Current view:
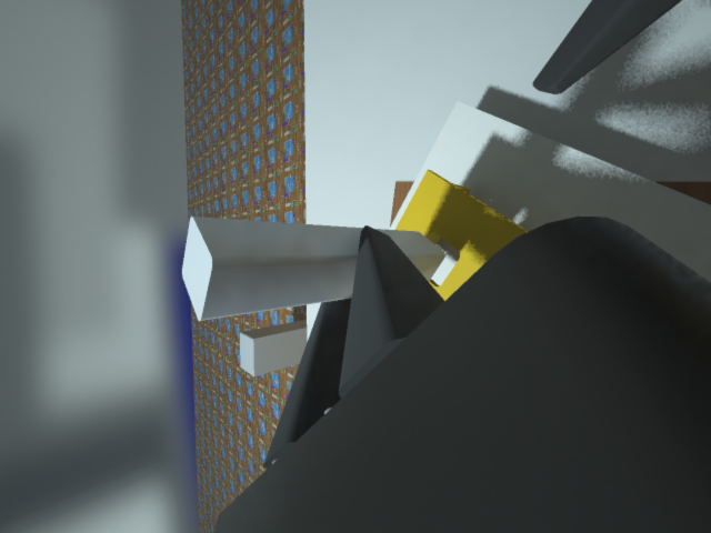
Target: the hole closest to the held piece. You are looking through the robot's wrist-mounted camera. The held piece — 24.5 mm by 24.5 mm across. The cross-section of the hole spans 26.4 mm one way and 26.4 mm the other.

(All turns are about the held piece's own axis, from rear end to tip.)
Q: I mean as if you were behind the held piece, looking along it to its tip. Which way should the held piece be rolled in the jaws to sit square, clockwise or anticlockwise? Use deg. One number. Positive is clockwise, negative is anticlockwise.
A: 9
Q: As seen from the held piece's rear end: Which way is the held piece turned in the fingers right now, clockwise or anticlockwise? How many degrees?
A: 9° anticlockwise
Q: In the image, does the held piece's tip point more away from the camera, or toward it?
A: Away
